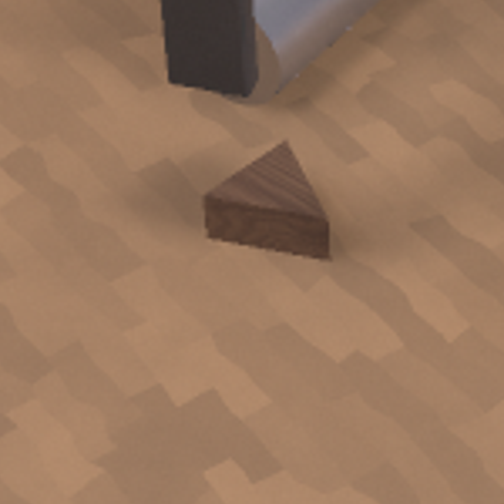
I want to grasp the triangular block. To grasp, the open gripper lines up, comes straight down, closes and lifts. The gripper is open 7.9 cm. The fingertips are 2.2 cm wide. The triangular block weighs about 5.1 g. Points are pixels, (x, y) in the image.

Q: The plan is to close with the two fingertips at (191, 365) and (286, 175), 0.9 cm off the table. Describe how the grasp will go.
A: A finger hits the triangular block on the way in.
